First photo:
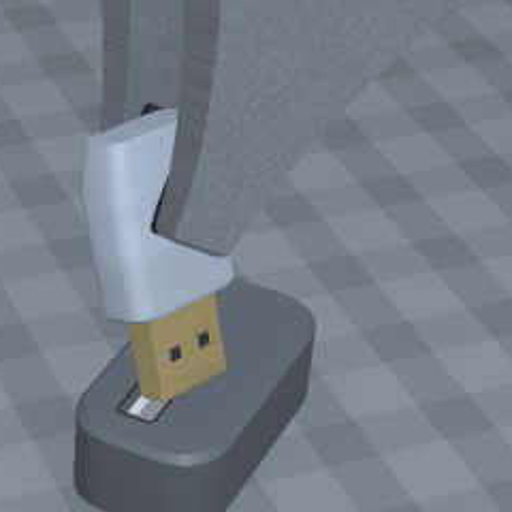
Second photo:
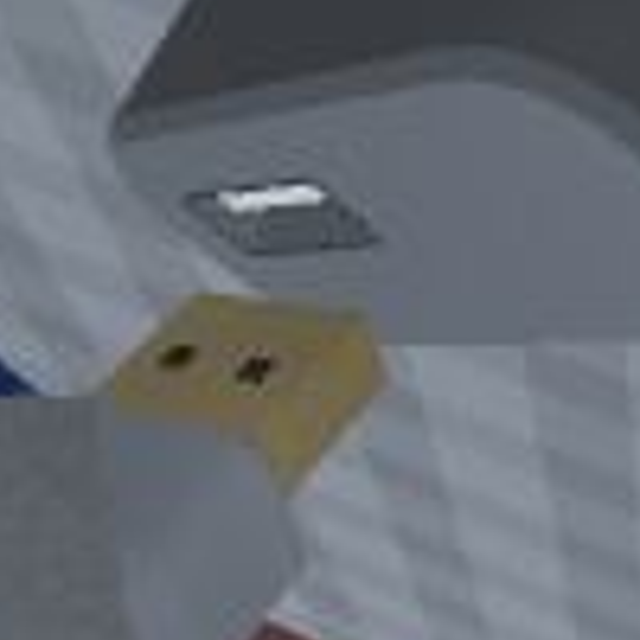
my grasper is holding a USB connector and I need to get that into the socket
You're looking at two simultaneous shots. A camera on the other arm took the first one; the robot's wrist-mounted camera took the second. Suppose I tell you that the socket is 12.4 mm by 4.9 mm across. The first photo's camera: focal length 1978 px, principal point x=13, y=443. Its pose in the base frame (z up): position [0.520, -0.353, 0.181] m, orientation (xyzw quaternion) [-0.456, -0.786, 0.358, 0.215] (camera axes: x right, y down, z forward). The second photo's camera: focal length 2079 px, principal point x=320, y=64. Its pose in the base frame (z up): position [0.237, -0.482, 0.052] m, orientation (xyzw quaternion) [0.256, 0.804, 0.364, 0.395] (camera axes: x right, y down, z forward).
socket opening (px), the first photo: x=155, y=390
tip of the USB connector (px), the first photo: x=184, y=384
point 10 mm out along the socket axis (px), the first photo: x=159, y=331
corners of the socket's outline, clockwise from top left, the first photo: x=159, y=360, x=191, y=371, x=151, y=422, x=118, y=410
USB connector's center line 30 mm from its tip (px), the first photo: x=146, y=166
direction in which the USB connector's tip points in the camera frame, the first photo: [0.19, 0.91, 0.37]
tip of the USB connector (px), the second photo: x=292, y=332
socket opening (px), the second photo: x=278, y=219
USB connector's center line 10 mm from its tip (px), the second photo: x=181, y=450
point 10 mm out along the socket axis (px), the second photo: x=188, y=379
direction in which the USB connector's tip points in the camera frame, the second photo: [0.55, -0.51, 0.66]
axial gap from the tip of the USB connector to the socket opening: 4.0 mm
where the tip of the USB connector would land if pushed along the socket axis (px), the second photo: x=325, y=270
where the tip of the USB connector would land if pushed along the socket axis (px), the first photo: x=182, y=407

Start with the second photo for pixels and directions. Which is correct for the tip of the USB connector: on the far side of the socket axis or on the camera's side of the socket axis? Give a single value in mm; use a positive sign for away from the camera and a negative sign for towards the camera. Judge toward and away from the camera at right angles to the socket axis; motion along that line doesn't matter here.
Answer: 3.4

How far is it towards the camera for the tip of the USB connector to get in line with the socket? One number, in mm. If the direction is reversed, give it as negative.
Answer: 3.4

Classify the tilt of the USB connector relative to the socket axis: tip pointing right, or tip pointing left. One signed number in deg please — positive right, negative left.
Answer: 12

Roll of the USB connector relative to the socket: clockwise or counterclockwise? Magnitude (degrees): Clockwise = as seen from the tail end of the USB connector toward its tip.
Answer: clockwise, 18 deg

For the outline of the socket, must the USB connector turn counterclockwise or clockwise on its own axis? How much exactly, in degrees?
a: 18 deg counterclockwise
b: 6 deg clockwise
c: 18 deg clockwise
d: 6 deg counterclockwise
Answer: a

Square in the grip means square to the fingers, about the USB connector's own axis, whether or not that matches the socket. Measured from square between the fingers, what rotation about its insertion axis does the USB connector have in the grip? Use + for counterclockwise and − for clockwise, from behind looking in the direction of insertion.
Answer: 21°

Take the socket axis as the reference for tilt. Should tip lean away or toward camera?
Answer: toward

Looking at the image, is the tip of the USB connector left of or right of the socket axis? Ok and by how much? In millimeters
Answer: right, 3.6 mm

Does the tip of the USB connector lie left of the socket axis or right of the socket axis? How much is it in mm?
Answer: right, 3.6 mm

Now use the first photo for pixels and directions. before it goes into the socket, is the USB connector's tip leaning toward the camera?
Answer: yes
